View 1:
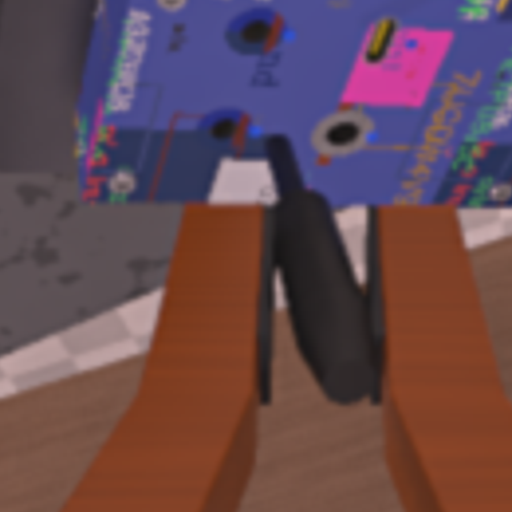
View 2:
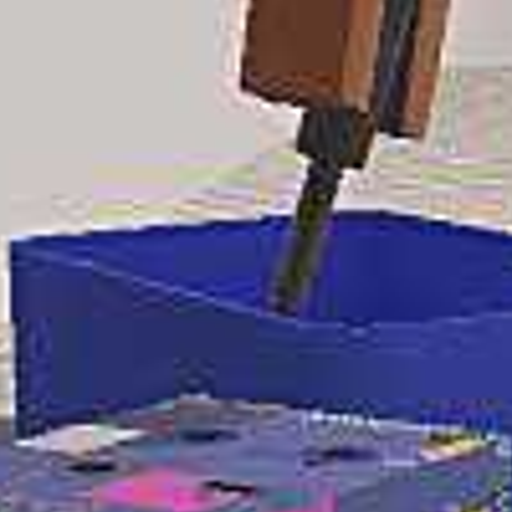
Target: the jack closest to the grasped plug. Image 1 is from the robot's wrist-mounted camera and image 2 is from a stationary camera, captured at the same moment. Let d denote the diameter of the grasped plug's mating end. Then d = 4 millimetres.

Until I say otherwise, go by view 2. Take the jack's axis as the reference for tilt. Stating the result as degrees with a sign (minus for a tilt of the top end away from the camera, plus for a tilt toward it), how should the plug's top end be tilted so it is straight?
-4°
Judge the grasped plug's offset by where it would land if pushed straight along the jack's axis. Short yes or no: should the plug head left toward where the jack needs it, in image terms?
No
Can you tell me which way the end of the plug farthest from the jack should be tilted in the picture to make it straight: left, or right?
Left
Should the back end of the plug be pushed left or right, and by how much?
Left, 17°
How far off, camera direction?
2 mm too far from the camera.
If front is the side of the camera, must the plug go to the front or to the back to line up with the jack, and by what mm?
To the front, 2 mm.
